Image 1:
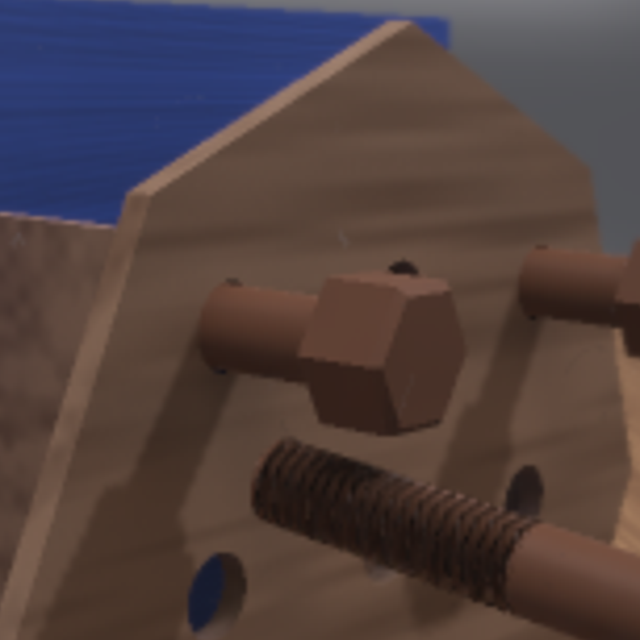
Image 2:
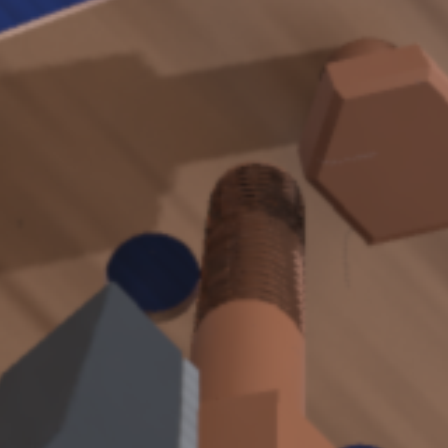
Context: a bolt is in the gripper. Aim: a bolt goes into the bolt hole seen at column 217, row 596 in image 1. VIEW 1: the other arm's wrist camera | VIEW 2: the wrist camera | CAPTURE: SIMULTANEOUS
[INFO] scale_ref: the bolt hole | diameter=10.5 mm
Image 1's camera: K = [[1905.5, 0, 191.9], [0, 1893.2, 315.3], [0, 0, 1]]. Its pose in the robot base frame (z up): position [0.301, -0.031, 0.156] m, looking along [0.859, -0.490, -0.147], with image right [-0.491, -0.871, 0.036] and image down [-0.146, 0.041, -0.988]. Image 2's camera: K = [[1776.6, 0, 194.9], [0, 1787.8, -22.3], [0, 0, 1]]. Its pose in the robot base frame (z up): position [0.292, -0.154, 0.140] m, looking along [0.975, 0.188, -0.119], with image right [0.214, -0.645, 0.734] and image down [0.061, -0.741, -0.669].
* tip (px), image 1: (276, 479)
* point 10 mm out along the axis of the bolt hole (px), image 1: (287, 616)
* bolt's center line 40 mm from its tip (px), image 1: (599, 594)
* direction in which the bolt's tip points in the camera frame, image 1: [-0.75, -0.22, 0.62]
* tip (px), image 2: (256, 204)
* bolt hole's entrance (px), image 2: (153, 278)
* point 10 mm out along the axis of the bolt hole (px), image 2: (152, 313)
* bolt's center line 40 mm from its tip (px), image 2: (245, 395)
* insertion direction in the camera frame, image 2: [-0.02, -0.20, 0.98]
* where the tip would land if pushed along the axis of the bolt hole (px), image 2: (252, 179)
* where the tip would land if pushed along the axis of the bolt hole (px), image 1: (217, 466)
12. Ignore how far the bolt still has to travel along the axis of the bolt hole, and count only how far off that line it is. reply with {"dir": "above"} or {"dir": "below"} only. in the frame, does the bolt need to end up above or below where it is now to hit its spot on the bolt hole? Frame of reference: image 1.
{"dir": "below"}
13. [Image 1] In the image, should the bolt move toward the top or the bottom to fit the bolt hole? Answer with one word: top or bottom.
bottom
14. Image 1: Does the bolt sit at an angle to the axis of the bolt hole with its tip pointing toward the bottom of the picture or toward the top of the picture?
up
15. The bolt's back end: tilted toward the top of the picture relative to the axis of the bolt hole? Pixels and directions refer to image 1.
no
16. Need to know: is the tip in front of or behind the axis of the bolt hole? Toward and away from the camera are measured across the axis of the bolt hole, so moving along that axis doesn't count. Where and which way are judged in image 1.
in front
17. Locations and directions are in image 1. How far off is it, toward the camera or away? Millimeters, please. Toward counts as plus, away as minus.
+5.8 mm
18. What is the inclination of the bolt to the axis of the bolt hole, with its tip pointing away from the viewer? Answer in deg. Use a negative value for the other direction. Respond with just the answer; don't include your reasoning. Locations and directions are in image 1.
-2
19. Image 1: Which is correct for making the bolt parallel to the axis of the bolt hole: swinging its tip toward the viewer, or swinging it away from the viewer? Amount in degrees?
away, 2°
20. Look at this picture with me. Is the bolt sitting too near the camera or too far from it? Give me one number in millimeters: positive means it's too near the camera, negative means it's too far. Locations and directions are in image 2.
+10.3 mm
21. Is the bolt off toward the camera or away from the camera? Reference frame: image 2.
toward the camera
